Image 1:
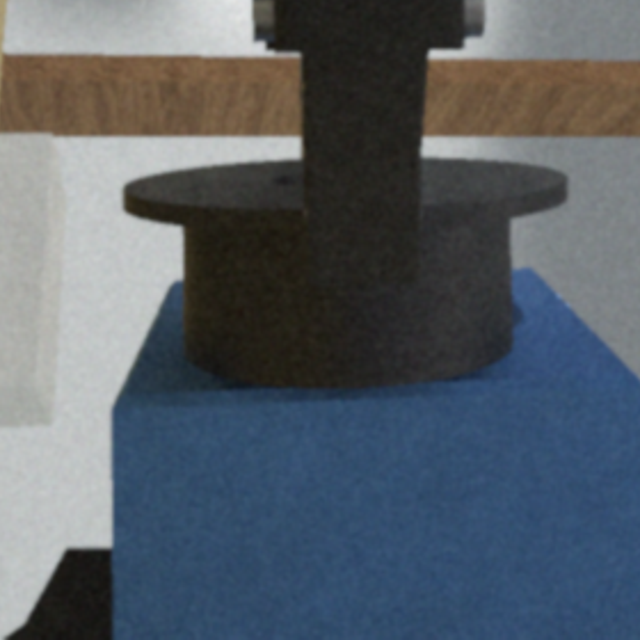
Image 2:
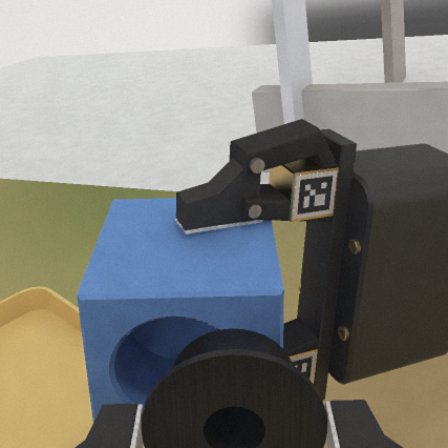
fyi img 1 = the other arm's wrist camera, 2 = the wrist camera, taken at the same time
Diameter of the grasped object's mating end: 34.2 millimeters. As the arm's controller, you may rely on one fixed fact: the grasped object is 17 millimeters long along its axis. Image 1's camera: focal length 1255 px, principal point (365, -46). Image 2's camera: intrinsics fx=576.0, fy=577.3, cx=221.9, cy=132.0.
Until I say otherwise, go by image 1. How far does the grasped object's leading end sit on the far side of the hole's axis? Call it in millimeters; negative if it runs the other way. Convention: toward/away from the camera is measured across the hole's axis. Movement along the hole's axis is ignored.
-15.7
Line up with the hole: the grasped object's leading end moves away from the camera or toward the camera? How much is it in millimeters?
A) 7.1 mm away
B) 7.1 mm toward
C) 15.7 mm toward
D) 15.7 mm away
D
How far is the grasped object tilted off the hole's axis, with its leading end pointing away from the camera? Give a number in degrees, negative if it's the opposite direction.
0
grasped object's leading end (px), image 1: (348, 342)
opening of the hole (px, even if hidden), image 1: (364, 314)
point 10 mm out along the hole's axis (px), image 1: (362, 227)
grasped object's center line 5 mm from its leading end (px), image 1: (347, 293)
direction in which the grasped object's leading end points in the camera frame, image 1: [0.02, 1.00, -0.06]
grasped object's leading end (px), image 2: (233, 380)
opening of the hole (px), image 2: (176, 372)
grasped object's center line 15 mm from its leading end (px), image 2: (234, 424)
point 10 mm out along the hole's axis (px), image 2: (173, 400)
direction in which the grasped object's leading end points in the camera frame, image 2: [0.00, -0.34, 0.94]
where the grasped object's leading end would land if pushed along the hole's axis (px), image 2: (233, 378)
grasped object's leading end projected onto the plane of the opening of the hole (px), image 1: (348, 349)
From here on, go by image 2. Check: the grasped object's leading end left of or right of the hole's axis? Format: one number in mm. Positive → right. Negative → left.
15.7
